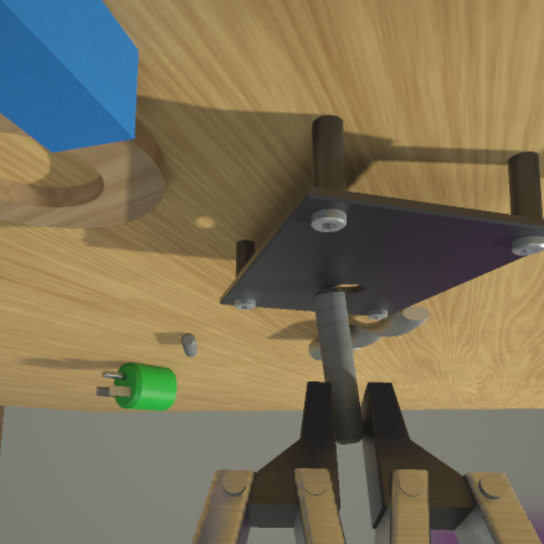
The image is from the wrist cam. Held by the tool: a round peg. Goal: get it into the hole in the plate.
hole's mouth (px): [348, 289]
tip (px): [328, 290]
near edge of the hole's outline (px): [348, 284]
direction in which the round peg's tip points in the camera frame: [-0.13, -0.99, 0.03]
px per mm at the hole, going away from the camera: 1.2
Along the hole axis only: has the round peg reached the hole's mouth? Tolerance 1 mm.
yes
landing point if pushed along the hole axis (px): [328, 287]
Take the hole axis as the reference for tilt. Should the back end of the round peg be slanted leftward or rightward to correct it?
It should be slanted leftward.
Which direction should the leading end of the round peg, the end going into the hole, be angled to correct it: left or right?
right
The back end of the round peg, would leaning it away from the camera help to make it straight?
No
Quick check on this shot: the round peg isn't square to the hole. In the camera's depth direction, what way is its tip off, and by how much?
Toward the camera, 8°
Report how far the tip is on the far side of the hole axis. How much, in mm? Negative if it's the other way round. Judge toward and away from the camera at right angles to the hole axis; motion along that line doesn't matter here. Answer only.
-1.8
